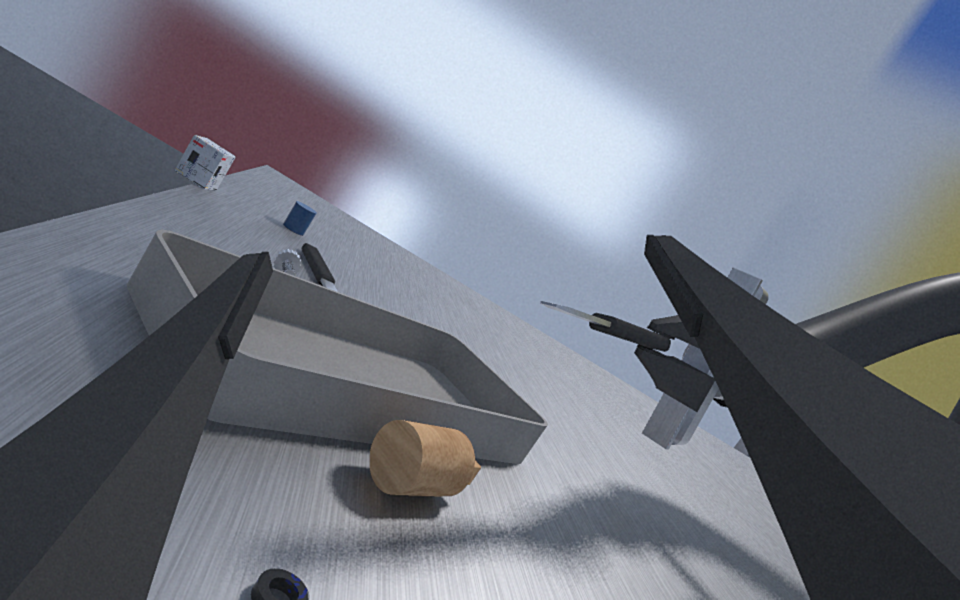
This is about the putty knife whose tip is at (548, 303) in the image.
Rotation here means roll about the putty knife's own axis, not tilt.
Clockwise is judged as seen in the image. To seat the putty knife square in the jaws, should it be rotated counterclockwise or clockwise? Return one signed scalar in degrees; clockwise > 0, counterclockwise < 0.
14
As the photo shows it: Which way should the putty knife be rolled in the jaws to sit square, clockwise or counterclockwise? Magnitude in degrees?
14 degrees clockwise
